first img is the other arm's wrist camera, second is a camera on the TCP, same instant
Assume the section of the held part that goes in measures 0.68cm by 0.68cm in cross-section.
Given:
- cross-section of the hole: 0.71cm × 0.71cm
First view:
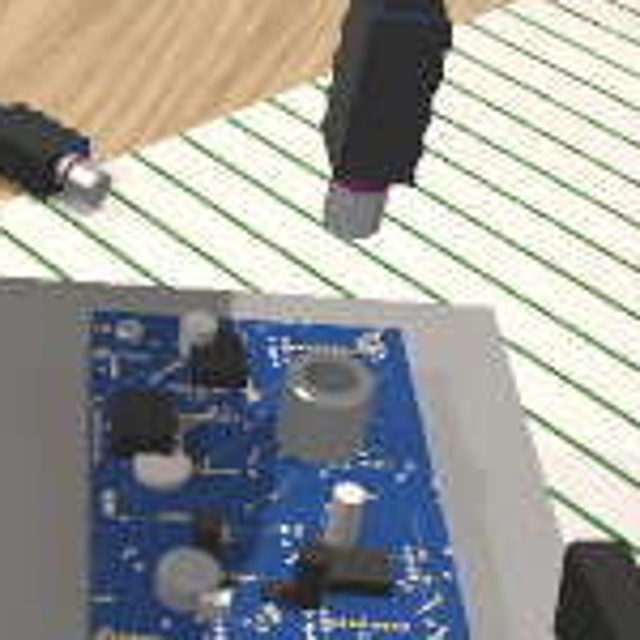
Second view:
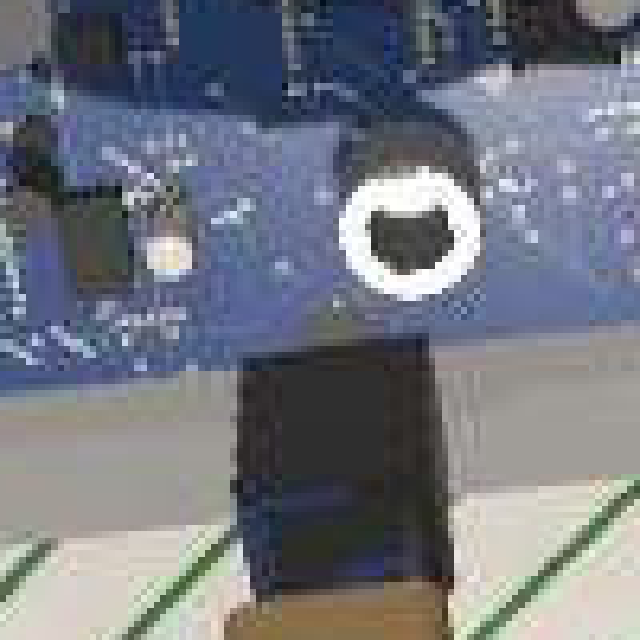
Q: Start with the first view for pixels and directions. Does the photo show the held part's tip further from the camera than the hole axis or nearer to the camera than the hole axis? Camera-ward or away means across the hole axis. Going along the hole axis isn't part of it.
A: nearer
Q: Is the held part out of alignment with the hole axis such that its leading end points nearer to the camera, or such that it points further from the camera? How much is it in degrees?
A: 2° nearer
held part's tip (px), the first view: (350, 224)
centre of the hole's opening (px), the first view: (331, 376)
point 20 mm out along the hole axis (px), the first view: (356, 252)
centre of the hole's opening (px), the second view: (410, 233)
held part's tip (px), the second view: (342, 346)
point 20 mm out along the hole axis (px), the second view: (407, 332)
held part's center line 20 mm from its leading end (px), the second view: (344, 476)
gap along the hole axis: 27.0 mm
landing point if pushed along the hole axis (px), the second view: (352, 211)
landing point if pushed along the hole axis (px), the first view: (315, 395)
